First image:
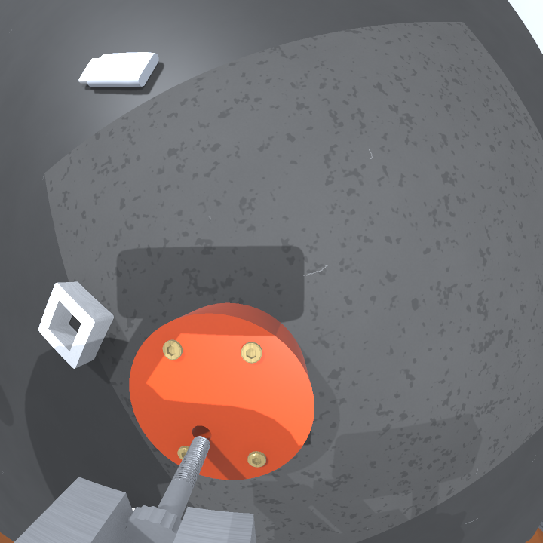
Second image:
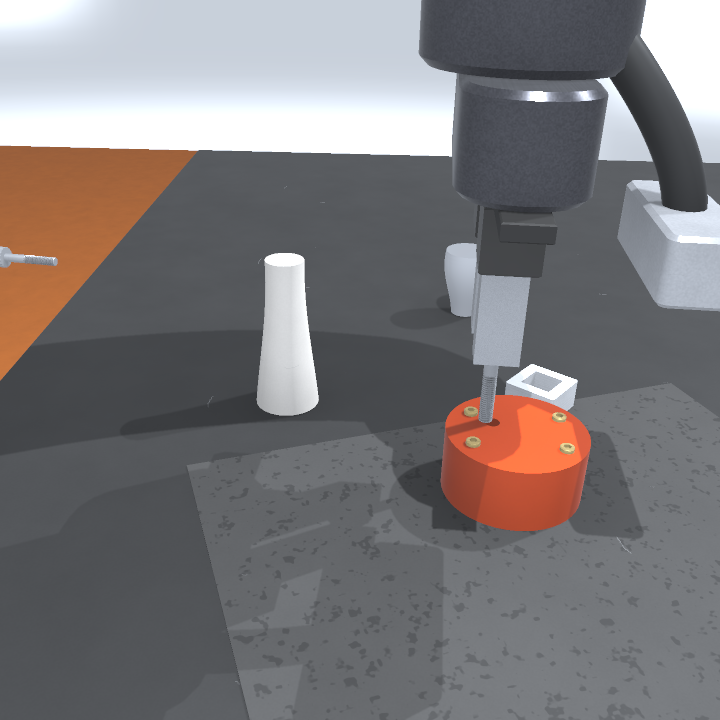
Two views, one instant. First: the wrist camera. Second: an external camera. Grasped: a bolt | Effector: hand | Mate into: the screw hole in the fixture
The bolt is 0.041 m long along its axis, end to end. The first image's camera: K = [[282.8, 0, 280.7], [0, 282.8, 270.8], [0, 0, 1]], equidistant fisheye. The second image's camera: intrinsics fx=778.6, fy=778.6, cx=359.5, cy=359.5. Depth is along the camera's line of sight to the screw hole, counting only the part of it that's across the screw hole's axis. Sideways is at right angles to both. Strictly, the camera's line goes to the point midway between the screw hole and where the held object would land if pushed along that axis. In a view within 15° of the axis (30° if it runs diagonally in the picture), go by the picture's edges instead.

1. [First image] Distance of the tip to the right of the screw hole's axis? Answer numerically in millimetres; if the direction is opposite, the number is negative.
1
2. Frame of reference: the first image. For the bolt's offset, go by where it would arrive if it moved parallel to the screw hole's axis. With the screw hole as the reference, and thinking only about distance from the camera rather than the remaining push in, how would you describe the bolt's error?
Further from the camera than the target
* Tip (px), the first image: (201, 443)
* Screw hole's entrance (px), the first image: (201, 433)
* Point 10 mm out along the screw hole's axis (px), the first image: (193, 451)
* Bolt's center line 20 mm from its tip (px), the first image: (183, 481)
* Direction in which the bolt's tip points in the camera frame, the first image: [0.00, 0.00, 1.00]
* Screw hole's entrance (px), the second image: (492, 422)
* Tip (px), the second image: (485, 419)
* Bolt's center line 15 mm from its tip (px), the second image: (488, 388)
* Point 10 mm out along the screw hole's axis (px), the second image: (494, 401)
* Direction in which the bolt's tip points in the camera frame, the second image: [-0.02, 0.89, 0.46]
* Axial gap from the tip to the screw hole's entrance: 1 mm
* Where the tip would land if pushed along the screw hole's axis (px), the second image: (484, 421)
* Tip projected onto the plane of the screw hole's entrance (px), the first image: (202, 441)
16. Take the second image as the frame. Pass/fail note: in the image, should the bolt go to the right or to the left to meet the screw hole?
To the right
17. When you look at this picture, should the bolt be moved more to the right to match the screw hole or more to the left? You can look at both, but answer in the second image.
right
